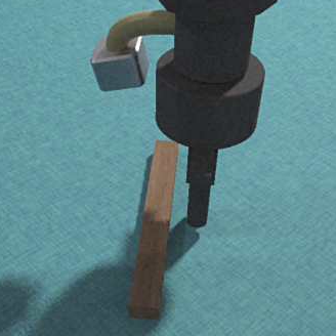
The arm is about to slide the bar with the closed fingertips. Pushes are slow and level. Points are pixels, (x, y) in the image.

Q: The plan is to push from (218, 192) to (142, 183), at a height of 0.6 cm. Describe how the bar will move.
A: It slides, and turns counterclockwise by about 20° (seen from above).
